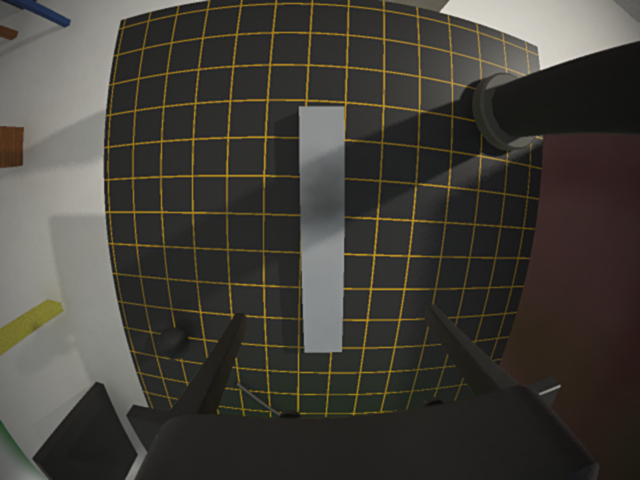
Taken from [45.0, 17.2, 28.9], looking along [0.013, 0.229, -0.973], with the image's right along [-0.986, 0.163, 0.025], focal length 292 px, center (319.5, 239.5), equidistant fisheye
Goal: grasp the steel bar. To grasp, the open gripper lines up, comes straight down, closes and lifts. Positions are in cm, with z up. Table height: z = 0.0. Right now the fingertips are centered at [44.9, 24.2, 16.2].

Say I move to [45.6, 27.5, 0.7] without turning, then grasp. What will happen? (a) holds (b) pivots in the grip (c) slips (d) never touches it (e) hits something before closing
b
